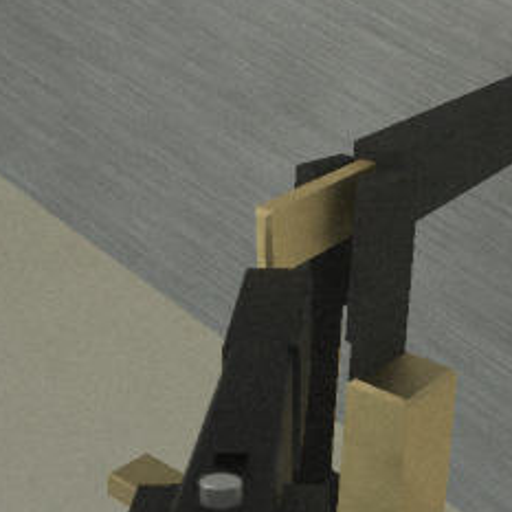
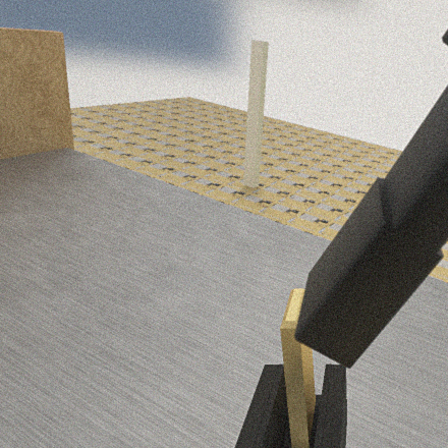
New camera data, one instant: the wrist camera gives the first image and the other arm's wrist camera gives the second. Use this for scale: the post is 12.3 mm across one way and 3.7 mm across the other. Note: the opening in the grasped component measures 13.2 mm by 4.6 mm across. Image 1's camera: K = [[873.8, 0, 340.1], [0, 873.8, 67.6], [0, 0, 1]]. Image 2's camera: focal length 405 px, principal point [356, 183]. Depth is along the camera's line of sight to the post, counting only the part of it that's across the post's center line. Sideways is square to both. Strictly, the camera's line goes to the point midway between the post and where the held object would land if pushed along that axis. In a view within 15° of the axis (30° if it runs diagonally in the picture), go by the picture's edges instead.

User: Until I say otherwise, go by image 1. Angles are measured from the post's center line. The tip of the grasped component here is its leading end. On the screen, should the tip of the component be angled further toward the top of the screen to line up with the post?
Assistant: No
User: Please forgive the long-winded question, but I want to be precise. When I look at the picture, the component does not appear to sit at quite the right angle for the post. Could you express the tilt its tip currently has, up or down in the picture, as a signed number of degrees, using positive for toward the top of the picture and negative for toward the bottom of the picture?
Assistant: +19.5°
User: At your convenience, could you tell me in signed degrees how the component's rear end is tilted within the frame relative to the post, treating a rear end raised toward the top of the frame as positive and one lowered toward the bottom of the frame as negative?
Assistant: -19.5°
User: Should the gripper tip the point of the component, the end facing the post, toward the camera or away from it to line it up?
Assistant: Toward the camera
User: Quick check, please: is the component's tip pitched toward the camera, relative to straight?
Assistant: No
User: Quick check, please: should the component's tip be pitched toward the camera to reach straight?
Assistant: Yes
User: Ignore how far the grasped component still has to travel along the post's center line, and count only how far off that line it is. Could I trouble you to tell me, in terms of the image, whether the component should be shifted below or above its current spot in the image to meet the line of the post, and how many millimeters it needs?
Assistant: Above, 12.4 mm
